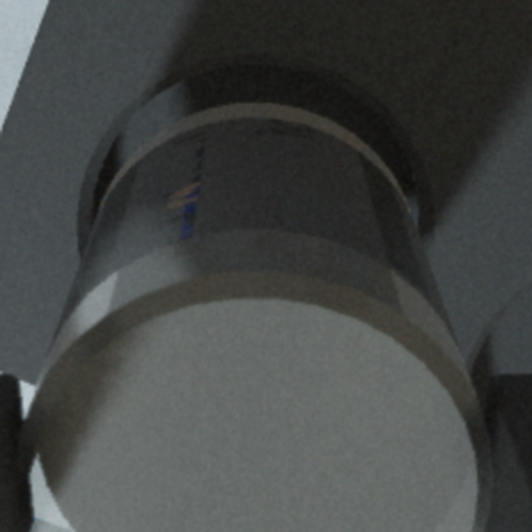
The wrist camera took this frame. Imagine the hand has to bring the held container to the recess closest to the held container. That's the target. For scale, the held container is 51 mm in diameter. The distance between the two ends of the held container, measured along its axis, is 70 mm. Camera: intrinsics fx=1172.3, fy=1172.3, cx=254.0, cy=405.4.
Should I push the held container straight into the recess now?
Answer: Yes. It's lined up and straight, so push it straight in.

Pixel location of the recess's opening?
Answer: (255, 236)

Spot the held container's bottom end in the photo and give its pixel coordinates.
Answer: (254, 261)

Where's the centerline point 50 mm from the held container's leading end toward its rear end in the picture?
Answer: (254, 412)

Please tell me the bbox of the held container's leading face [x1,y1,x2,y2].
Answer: [106, 113, 402, 392]

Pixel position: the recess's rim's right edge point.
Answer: (422, 236)

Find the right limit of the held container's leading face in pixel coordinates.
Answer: (402, 260)

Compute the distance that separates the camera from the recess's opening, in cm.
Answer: 19.5 cm

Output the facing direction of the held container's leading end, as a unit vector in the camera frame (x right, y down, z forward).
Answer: [0.00, -0.47, 0.88]

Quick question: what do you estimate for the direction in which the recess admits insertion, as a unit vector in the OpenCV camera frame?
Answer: [0.00, -0.47, 0.88]

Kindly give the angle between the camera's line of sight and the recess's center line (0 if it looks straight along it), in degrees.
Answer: 20 degrees

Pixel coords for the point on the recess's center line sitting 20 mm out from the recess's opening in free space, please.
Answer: (255, 283)

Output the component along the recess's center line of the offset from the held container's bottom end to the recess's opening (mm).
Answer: 9.1 mm

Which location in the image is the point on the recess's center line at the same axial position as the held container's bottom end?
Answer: (255, 256)

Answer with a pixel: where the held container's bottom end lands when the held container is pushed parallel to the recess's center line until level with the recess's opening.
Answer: (254, 240)
